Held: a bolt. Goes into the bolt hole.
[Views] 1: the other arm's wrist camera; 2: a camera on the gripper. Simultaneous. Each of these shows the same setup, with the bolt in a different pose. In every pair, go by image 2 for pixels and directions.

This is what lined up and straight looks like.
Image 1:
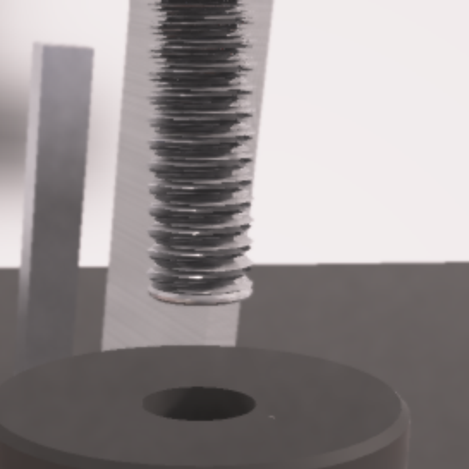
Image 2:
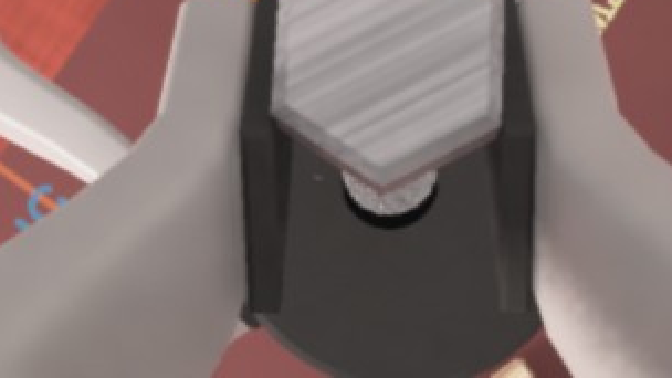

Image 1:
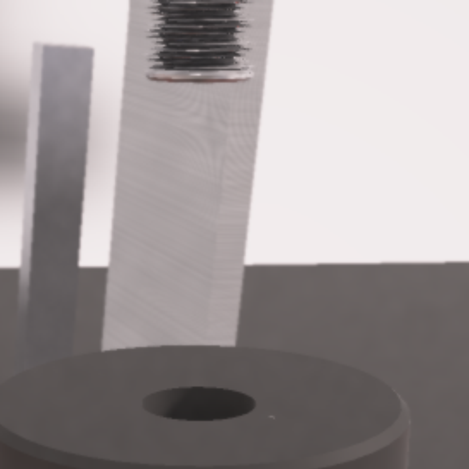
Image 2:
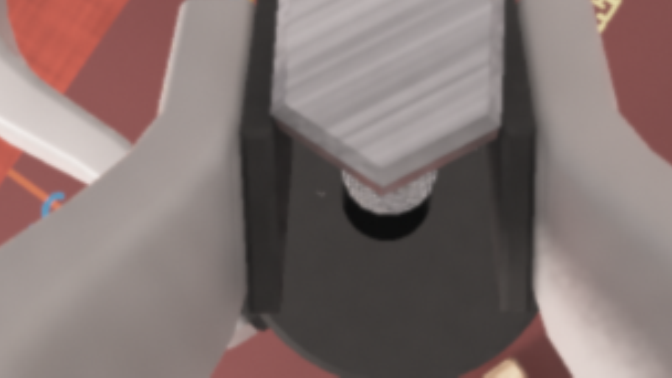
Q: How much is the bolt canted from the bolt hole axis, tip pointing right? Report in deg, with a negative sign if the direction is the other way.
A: 0.0
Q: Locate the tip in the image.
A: (389, 167)
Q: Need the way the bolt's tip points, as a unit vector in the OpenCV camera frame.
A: [0.02, 0.31, 0.95]
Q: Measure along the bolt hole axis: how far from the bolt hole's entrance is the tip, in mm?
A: 30 mm

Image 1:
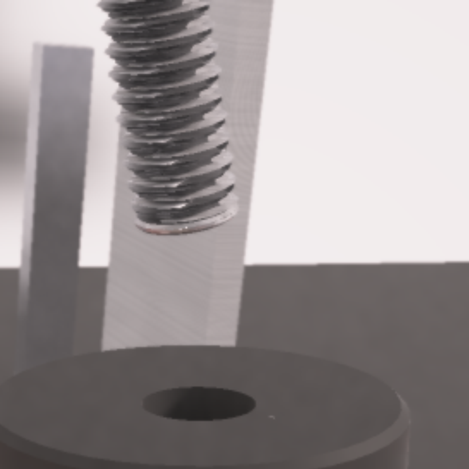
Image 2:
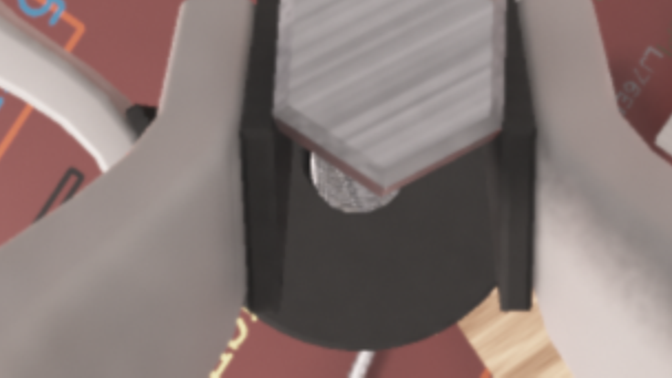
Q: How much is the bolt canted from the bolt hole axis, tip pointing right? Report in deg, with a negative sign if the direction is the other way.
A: -2.9
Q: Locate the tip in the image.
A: (357, 166)
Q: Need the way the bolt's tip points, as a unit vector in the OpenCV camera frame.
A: [-0.03, 0.31, 0.95]
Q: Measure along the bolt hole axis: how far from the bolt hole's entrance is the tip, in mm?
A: 17 mm

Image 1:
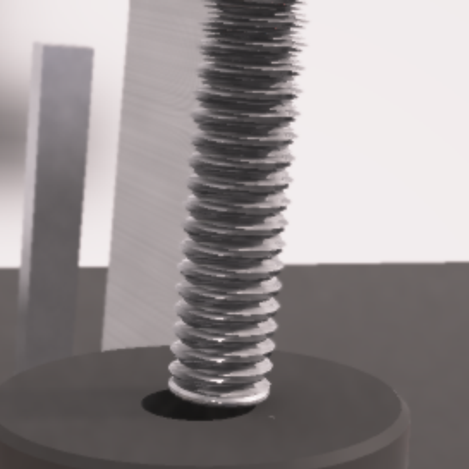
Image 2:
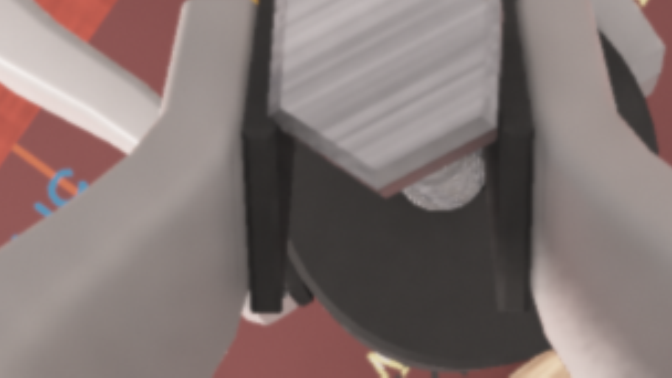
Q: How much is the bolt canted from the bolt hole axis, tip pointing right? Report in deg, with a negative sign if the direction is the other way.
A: 5.0
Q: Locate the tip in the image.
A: (441, 163)
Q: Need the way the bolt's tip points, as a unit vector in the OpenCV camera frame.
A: [0.11, 0.30, 0.95]
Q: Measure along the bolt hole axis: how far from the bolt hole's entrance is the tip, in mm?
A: 1 mm
